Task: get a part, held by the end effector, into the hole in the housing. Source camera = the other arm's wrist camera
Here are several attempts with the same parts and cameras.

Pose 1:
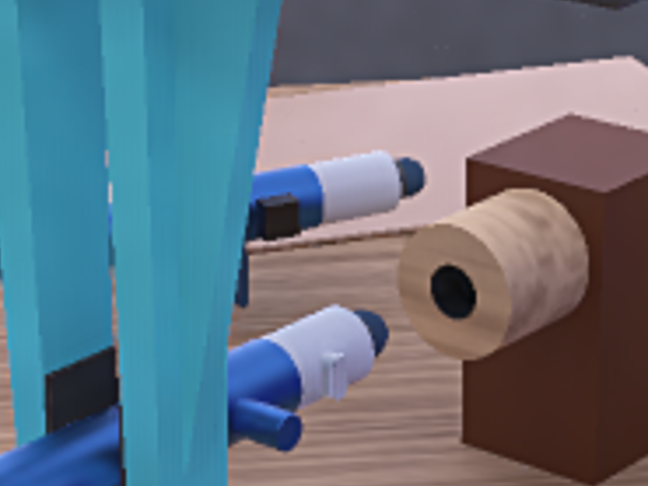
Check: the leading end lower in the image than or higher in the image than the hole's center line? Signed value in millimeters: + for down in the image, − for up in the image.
0
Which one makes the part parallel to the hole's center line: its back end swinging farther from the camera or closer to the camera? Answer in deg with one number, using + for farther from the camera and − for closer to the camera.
0
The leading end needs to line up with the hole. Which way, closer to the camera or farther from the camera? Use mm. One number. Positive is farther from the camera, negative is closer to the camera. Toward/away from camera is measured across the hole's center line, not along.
0
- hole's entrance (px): (453, 292)
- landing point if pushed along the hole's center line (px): (453, 292)
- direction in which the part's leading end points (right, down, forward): [0.67, -0.34, 0.66]
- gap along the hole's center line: 14 mm

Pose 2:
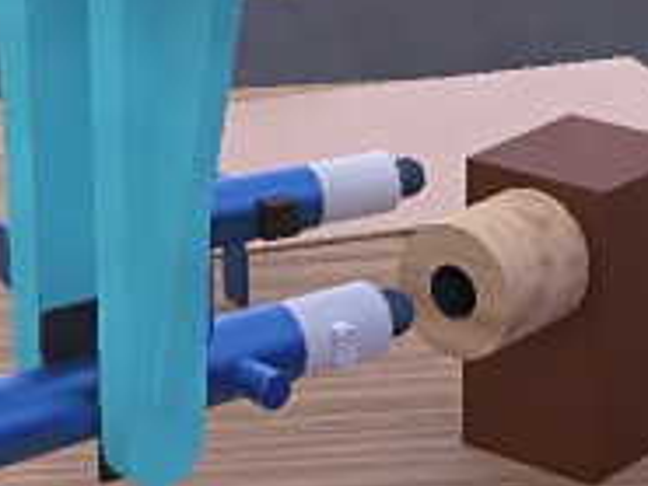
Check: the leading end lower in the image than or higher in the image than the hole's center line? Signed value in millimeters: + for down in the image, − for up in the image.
-1
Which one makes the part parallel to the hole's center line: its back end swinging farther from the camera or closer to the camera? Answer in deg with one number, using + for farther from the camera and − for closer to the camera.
-8
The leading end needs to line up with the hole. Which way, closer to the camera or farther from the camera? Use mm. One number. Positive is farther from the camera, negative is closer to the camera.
-1
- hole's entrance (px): (453, 292)
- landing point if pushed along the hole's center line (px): (443, 290)
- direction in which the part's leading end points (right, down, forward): [0.80, -0.25, 0.55]
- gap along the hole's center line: 7 mm

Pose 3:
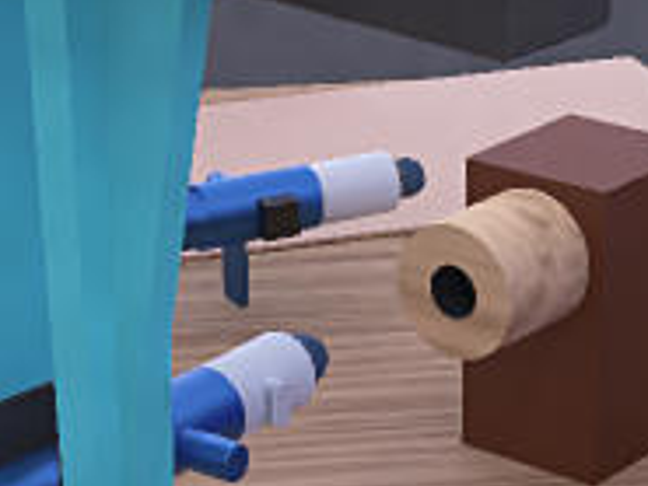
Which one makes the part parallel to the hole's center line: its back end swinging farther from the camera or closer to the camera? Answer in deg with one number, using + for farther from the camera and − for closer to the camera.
2
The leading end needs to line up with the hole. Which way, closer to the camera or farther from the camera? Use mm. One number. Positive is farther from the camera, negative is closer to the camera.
-1
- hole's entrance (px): (453, 292)
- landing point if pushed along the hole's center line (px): (443, 292)
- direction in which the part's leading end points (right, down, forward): [0.63, -0.35, 0.69]
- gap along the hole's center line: 22 mm

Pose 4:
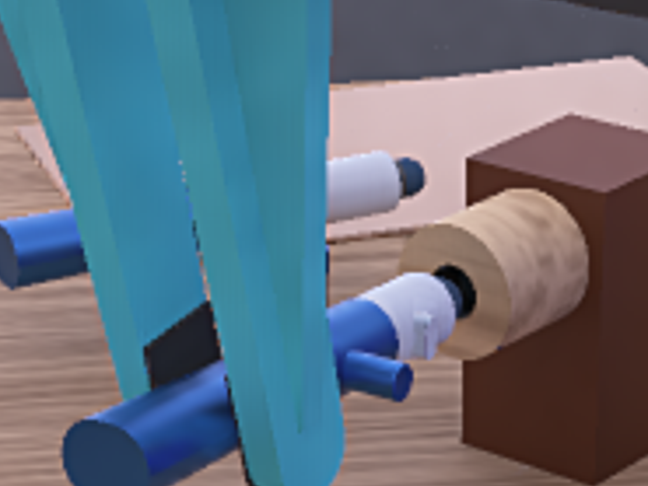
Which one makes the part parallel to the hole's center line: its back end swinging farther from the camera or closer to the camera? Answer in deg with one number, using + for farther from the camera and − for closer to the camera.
8
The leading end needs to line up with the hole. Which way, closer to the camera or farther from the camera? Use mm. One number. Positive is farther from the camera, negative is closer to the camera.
2
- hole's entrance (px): (453, 292)
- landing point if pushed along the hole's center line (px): (463, 289)
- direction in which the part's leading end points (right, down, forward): [0.58, -0.30, 0.76]
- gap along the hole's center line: 3 mm

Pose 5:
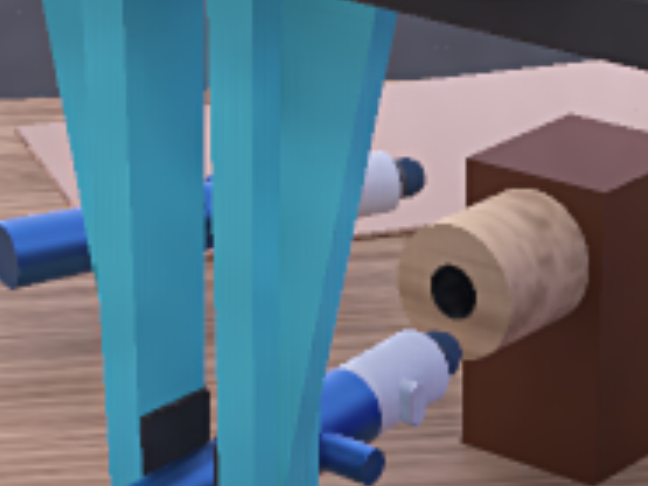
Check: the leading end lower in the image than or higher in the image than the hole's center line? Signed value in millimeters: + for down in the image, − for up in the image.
5
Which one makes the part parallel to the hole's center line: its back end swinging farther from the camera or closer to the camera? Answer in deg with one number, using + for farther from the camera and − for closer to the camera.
-2
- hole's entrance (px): (453, 292)
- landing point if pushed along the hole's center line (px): (473, 336)
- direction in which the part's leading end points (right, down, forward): [0.66, -0.39, 0.64]
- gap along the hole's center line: 5 mm

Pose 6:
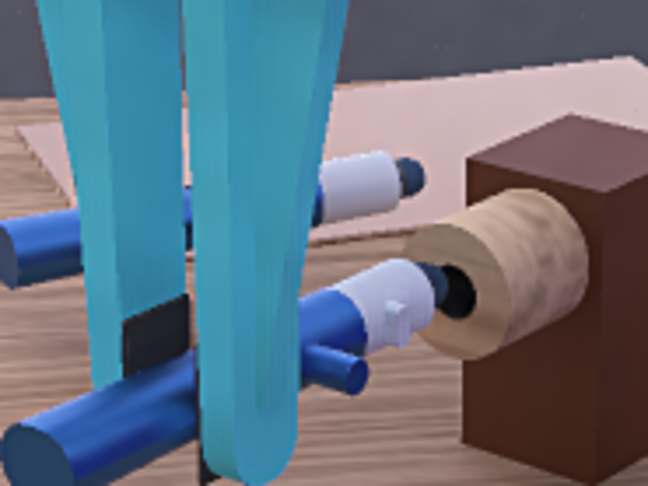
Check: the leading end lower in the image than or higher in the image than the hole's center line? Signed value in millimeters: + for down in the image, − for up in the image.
-2
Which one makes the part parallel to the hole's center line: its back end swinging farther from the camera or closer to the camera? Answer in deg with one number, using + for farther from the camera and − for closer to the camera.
0
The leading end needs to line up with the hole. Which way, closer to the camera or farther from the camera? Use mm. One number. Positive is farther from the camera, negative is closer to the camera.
-1
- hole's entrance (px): (453, 292)
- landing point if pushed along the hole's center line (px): (439, 279)
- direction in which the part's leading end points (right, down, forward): [0.67, -0.34, 0.66]
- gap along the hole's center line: 1 mm

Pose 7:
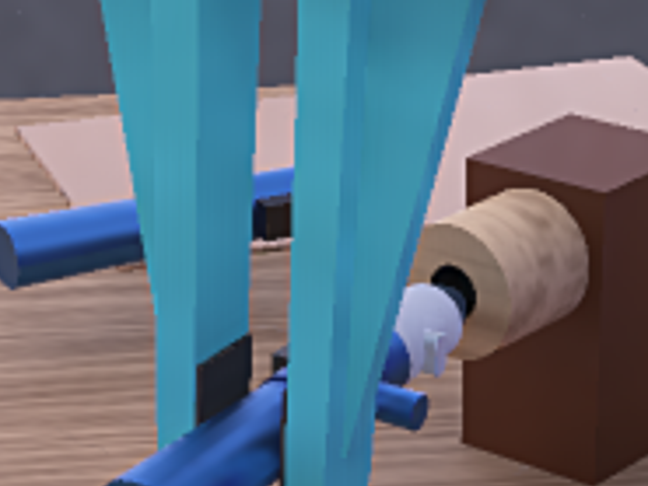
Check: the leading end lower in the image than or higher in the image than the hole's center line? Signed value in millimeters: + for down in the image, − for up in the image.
1
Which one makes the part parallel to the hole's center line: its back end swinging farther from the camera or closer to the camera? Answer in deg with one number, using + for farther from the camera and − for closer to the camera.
8
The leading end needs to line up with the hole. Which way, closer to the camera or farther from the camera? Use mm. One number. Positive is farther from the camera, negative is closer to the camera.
-1
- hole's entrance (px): (453, 292)
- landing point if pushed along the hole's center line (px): (452, 303)
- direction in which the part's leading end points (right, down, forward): [0.54, -0.38, 0.75]
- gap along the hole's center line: 0 mm

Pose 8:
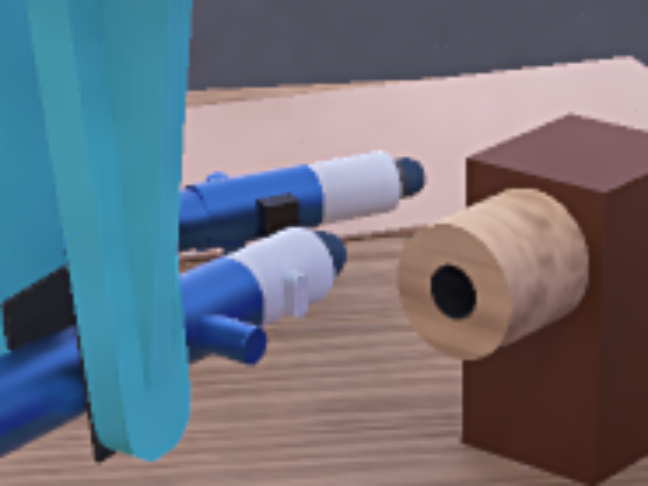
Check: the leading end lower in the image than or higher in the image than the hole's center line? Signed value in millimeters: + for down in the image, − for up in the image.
-9
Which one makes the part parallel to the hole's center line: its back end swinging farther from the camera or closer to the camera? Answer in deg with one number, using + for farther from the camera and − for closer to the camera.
2
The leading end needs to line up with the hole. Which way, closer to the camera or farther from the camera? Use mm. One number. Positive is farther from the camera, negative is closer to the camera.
-4
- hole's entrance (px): (453, 292)
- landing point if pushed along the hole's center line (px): (394, 224)
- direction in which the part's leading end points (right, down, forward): [0.65, -0.34, 0.68]
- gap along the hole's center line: 10 mm
